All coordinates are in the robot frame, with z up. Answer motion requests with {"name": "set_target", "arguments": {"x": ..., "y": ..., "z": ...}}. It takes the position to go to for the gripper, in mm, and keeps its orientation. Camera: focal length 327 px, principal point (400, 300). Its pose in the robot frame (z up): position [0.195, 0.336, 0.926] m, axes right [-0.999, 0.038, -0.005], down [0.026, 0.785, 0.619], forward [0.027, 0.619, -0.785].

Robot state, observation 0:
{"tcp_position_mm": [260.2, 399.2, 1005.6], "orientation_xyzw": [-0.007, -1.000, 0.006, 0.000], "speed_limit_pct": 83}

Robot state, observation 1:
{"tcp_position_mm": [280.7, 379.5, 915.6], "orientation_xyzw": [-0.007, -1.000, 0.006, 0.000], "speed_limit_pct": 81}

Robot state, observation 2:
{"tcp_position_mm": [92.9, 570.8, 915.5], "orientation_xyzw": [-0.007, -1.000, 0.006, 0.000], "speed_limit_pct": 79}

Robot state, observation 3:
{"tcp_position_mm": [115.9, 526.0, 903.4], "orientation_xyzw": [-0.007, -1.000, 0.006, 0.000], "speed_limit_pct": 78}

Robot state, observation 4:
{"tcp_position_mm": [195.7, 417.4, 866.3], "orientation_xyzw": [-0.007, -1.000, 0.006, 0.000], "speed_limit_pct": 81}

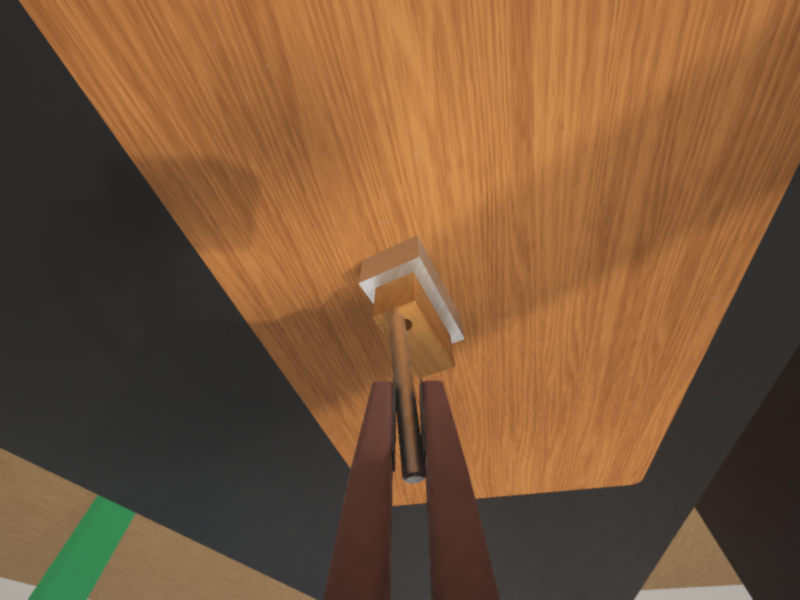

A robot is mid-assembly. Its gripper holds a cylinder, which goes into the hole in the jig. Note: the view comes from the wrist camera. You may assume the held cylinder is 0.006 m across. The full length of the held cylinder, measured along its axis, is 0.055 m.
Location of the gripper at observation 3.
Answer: [115.9, 526.0, 903.4]

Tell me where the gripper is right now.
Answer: [195.7, 417.4, 866.3]
